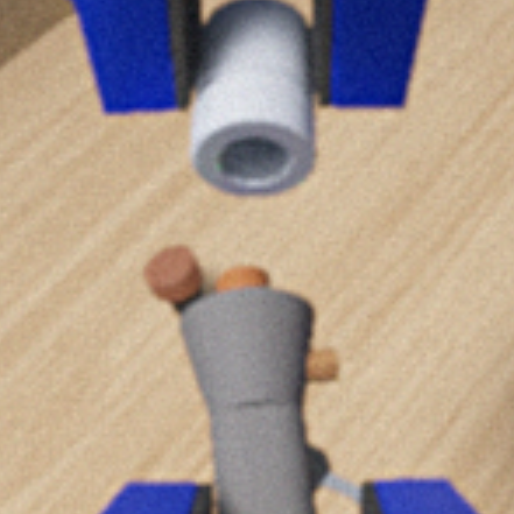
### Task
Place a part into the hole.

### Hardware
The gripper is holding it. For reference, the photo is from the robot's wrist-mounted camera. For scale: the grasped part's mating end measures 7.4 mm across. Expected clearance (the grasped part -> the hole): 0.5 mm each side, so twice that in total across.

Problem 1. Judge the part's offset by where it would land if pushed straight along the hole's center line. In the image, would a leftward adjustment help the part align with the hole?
No

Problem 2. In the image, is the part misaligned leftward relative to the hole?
Yes

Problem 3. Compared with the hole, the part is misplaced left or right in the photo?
Left

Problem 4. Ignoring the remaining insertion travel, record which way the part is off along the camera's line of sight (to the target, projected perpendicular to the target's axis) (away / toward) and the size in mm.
Away, 19.6 mm

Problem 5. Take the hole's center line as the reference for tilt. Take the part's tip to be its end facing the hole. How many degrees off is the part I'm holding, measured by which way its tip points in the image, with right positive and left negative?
-5°

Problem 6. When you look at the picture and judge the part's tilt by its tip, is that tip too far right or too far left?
The tip is too far left.

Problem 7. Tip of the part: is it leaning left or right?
Left.
